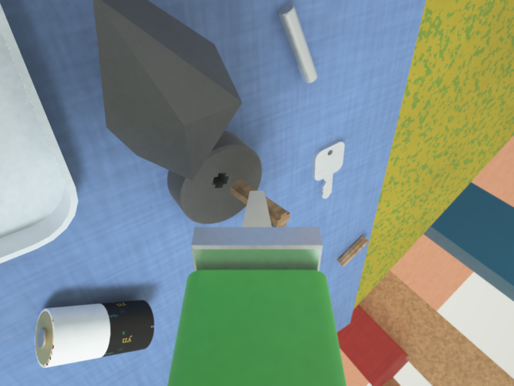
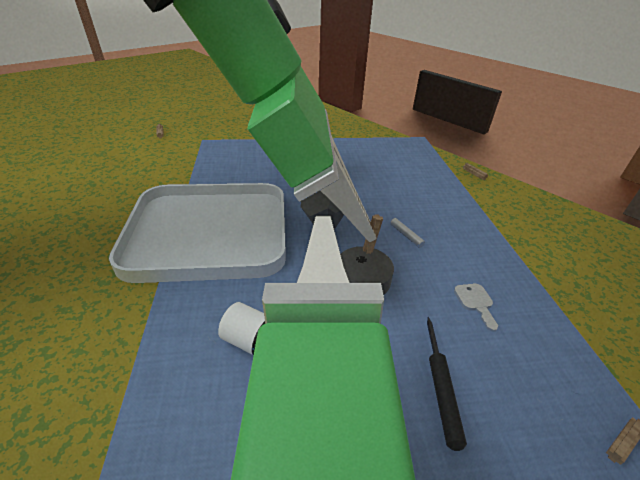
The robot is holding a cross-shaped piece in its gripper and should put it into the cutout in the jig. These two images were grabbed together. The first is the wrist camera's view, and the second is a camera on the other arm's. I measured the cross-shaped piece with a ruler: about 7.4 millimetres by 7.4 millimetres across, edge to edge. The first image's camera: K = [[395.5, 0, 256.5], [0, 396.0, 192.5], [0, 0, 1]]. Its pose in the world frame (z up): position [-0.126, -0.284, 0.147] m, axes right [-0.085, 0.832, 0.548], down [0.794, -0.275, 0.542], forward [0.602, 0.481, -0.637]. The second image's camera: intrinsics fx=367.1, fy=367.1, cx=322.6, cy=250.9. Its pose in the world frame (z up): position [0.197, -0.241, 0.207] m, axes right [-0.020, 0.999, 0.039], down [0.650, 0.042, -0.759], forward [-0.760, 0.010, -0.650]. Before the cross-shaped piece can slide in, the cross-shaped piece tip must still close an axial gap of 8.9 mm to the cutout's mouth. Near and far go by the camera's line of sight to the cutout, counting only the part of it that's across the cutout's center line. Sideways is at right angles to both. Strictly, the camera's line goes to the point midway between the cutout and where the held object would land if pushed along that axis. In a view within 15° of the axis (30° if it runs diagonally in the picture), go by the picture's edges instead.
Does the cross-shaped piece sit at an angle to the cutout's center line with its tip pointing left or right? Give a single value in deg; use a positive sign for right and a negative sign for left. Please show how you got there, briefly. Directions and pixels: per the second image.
Tip at (367, 250)
30 mm back along its center line: (377, 217)
If it were straight, that would be at (372, 218)
The difference has a component of 5.1 px right
At about 1.4 px/mm, that's 5.1 / 1.4 = 3.6 mm
Its back end leans asin(3.6 / 30) = 7° that way, so its tip points left
Final answer: -7

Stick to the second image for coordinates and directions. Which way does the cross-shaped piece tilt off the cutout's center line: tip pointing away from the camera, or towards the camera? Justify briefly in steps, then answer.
Tip at (367, 250)
30 mm back along its center line: (377, 217)
If it were straight, that would be at (372, 218)
The difference has a component of 1.9 px away from the camera
At about 0.8 px/mm, that's 1.9 / 0.8 = 2.4 mm
Its back end leans asin(2.4 / 30) = 5° that way, so its tip points towards the camera
Final answer: Towards

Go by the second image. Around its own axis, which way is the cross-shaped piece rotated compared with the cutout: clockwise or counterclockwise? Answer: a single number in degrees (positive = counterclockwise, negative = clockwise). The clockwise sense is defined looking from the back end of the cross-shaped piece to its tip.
17
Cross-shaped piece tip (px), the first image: (237, 187)
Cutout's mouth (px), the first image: (220, 180)
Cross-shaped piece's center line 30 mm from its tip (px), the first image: (282, 219)
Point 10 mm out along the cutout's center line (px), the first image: (231, 192)
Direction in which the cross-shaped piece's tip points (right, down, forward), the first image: [-0.66, -0.45, 0.60]
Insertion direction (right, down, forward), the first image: [-0.55, -0.54, 0.64]
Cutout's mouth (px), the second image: (361, 259)
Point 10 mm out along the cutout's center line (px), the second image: (362, 249)
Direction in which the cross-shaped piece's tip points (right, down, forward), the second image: [-0.17, 0.78, 0.60]
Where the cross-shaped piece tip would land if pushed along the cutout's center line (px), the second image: (366, 259)
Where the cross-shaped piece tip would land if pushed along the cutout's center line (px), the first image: (227, 177)
